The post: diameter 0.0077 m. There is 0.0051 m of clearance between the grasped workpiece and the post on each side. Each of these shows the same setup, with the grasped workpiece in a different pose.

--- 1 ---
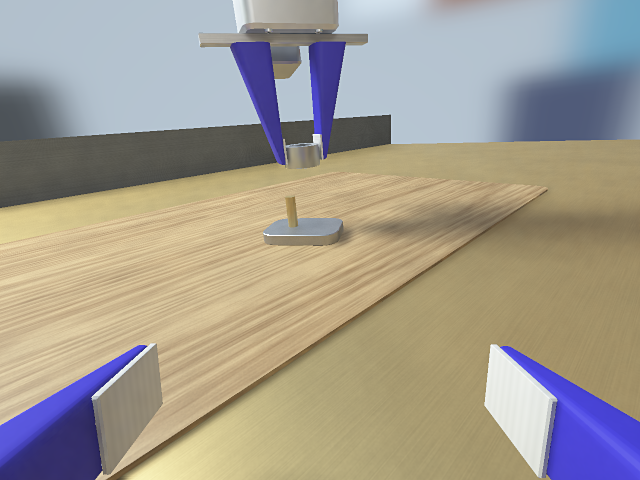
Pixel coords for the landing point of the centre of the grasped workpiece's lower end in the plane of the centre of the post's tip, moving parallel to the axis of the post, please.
(305, 191)

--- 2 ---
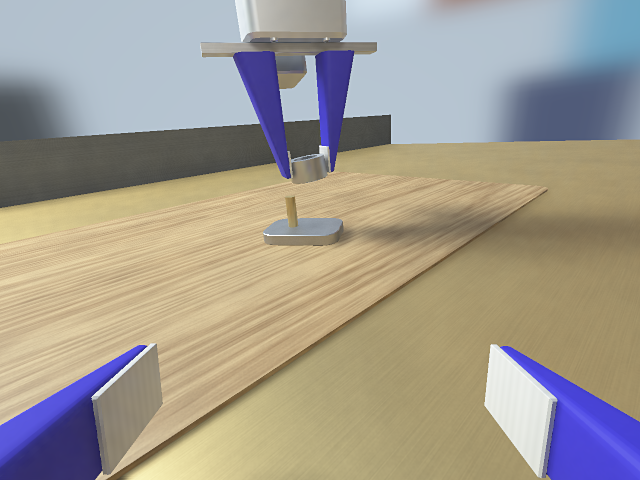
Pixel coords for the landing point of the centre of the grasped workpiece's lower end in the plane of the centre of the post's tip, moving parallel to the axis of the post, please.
(311, 194)

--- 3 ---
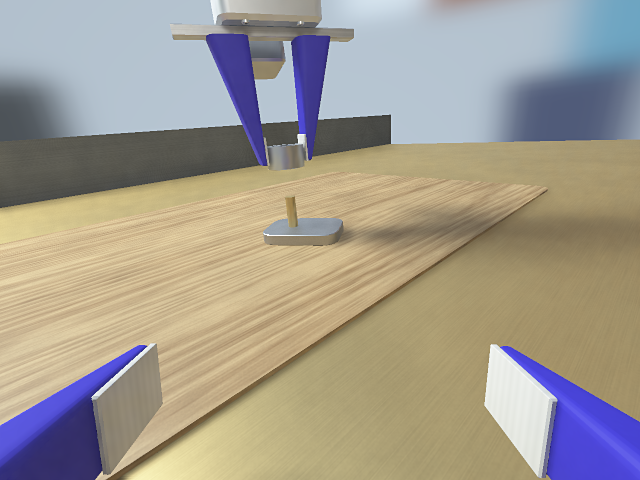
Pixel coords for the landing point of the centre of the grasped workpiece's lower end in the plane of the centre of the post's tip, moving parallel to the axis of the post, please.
(289, 196)
